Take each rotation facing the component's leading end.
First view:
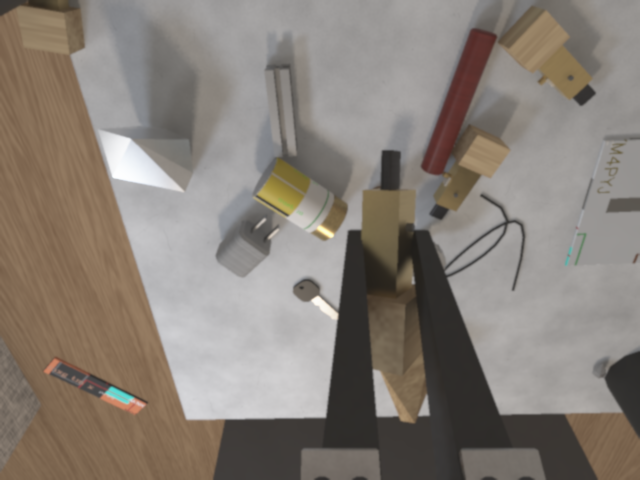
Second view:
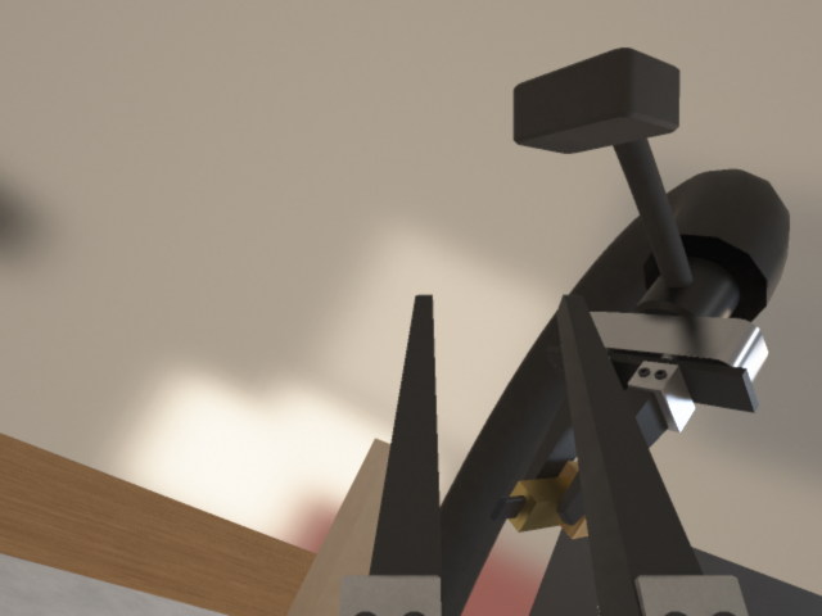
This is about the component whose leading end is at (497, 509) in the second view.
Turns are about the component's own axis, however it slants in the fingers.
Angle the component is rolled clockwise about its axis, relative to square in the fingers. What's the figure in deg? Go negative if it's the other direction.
28.4
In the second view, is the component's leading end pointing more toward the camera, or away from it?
toward
